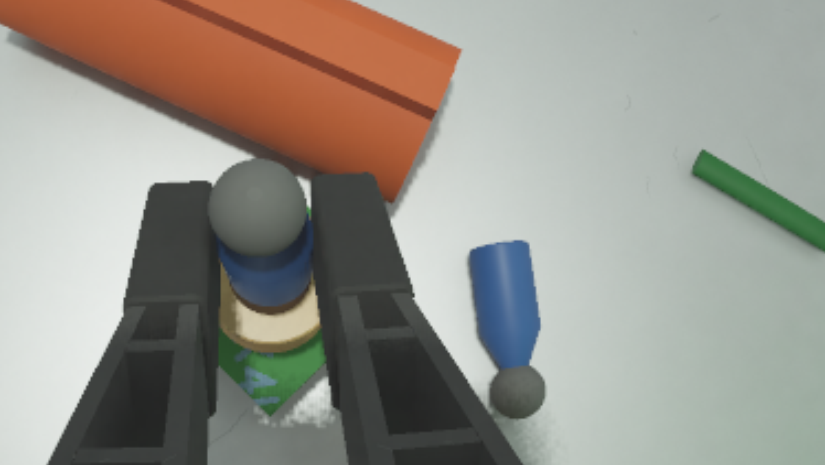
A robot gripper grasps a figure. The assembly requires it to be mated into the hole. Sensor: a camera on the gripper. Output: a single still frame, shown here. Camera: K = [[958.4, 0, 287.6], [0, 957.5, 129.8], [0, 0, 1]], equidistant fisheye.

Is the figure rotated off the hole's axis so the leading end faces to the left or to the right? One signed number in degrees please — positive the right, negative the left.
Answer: +2.5

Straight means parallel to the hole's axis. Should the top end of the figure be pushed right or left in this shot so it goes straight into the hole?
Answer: Right.

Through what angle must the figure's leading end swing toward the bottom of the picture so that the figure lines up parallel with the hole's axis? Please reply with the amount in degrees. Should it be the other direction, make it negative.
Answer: -3.5

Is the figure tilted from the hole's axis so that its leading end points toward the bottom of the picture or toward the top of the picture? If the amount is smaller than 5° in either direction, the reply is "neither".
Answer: neither

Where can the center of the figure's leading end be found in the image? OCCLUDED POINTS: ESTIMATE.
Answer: (269, 264)

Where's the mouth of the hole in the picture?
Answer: (270, 273)

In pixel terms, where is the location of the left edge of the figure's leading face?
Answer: (229, 264)

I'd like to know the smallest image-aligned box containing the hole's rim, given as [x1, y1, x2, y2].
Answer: [228, 233, 311, 314]

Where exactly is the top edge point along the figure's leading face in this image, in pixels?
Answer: (270, 225)

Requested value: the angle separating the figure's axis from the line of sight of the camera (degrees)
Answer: 12.9

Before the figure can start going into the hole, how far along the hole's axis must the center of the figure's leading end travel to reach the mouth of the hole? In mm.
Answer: Can't tell exactly when looking along the axis: about 6 to 24 mm. A side view would help.

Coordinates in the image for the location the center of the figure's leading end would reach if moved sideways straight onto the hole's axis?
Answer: (269, 264)

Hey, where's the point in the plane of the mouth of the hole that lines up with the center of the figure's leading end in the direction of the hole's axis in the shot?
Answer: (270, 273)

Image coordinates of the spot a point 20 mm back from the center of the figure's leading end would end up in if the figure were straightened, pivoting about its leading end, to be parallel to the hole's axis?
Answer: (269, 242)
